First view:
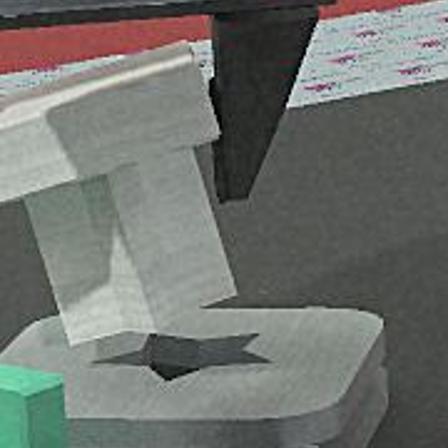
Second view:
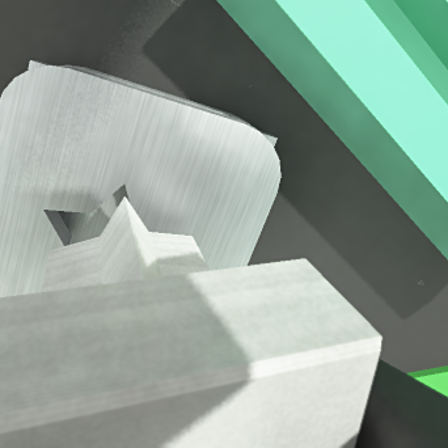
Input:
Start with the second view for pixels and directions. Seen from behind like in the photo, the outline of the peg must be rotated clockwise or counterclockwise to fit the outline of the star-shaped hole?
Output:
clockwise

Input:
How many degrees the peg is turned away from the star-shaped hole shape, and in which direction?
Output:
15.7° counterclockwise

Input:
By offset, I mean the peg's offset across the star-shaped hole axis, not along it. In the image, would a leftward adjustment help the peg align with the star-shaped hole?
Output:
Yes

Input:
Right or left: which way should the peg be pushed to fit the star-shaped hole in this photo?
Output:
It should be pushed to the left.

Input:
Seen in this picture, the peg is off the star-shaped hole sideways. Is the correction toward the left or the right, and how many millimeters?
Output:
Toward the left, 7.1 mm

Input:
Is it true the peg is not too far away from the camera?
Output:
Yes

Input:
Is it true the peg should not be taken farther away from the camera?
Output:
No

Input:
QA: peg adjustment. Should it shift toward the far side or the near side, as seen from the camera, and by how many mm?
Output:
Far side, 3.9 mm

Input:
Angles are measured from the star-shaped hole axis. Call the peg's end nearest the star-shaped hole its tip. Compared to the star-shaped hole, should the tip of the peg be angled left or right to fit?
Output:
Right.
